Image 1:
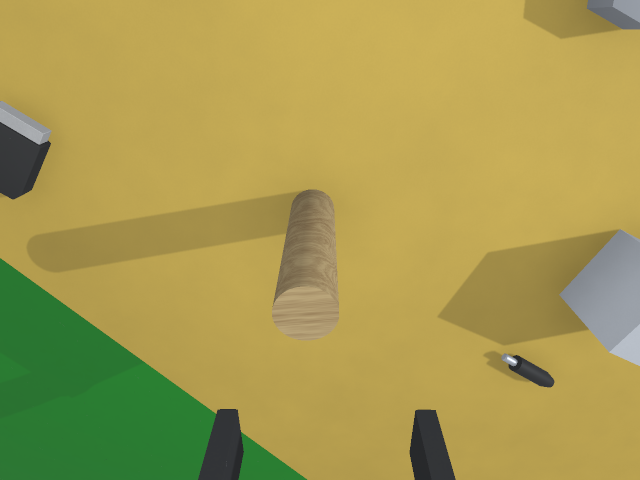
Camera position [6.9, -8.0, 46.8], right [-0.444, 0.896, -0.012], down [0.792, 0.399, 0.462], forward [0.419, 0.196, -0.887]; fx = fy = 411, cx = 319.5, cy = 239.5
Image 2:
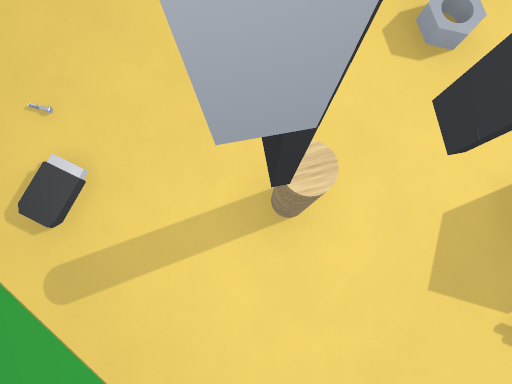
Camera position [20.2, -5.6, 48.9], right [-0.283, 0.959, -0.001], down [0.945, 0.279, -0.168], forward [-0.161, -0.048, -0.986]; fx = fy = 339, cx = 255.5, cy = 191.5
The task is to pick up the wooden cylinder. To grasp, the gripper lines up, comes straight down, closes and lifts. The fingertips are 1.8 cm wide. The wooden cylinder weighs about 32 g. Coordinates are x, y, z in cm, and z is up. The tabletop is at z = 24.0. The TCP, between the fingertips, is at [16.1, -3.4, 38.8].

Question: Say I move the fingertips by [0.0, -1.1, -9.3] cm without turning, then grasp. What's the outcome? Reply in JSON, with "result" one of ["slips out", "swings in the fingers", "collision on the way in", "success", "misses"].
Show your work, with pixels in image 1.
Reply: Open fingertips: [255, 254] and [357, 254]
Their height above the table: 5.5 cm
Way in: clear.
The fingers overlap it by 4.7 cm from their tips.
Width at the pads: 2.5 cm
Once gripped, the pads press on it head-on.
Weight: about 32 g
Center of mass: [309, 250], 0.0 cm horizontally from the middle of where it's gripped
The pads can hold that.
Answer: {"result": "success"}
